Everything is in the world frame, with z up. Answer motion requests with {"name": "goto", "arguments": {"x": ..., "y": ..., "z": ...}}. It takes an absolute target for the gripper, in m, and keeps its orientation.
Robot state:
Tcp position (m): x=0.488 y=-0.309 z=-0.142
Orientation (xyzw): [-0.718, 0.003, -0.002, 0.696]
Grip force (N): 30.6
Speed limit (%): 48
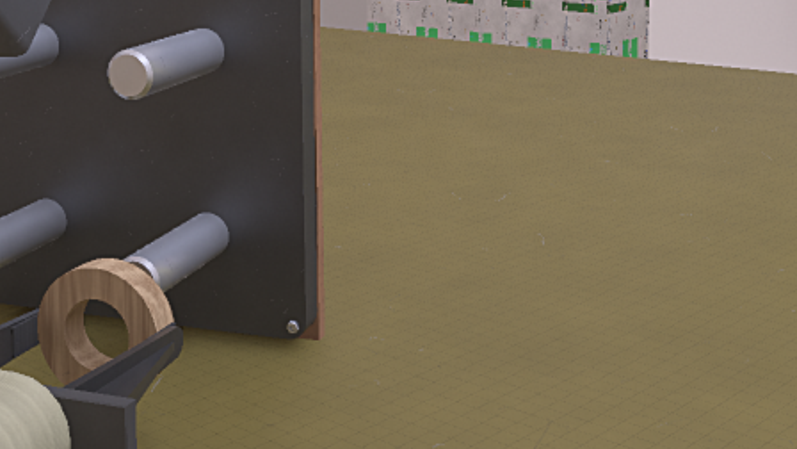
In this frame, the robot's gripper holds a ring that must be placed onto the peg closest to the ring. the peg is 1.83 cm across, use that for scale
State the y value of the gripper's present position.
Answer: -0.309 m
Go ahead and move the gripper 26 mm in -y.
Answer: {"name": "goto", "arguments": {"x": 0.488, "y": -0.335, "z": -0.142}}
